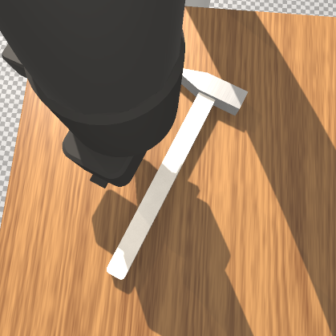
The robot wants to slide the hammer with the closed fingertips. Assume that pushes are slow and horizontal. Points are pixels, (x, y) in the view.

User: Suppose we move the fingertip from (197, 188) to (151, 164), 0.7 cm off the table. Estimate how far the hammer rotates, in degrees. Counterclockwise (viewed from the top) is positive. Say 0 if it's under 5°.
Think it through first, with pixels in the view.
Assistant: In the view, it goes mostly left.
The center of mass is at (206, 102).
The push's line passes below the center of mass.
Pushing left, below the center of mass, turns it clockwise.
Answer: -21
